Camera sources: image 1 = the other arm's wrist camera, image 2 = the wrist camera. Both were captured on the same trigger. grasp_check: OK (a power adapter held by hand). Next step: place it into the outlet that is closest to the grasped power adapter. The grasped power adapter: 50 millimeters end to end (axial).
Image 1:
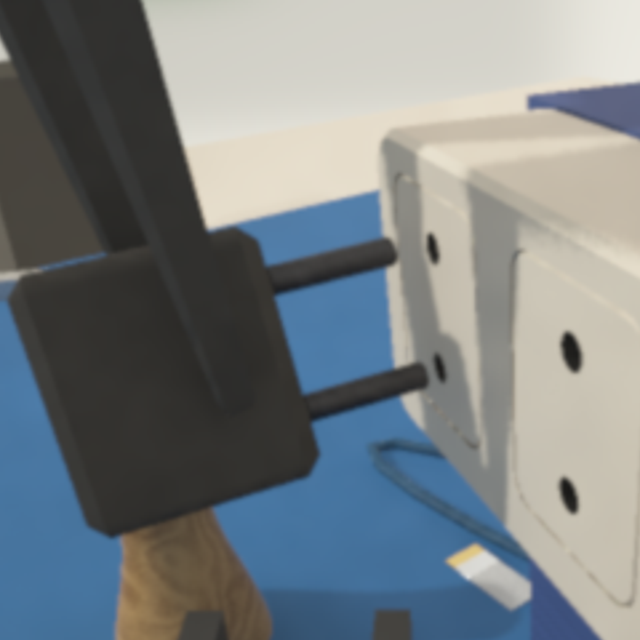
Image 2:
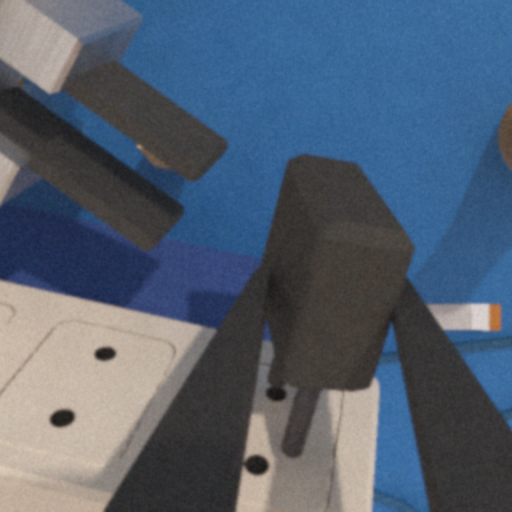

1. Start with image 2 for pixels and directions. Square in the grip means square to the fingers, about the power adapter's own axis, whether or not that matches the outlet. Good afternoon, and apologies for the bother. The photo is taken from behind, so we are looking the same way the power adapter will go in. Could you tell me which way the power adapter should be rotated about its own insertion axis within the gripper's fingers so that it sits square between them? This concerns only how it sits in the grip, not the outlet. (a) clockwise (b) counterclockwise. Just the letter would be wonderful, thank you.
a

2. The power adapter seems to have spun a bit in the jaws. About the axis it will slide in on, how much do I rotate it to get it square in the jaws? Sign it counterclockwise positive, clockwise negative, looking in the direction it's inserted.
-13°

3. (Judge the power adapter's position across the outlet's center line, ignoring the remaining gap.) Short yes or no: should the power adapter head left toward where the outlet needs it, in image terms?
Yes

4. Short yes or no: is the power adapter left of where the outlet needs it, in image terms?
No

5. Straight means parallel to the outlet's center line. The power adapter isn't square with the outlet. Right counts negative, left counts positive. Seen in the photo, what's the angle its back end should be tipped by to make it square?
5°

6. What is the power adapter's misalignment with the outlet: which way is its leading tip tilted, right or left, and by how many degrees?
Left, 5 degrees

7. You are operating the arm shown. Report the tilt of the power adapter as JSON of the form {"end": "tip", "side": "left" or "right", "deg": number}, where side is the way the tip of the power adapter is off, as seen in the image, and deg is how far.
{"end": "tip", "side": "left", "deg": 5}

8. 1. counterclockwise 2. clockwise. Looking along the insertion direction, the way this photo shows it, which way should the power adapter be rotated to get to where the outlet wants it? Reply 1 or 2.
2

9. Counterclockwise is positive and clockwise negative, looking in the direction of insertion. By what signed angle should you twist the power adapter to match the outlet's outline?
-19°

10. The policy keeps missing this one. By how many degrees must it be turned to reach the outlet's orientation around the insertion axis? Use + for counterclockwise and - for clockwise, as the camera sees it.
-19°

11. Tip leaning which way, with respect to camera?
Toward the camera.

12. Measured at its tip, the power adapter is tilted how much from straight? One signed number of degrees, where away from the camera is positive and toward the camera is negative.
-5°

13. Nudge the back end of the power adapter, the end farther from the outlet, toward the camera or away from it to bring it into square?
Toward the camera
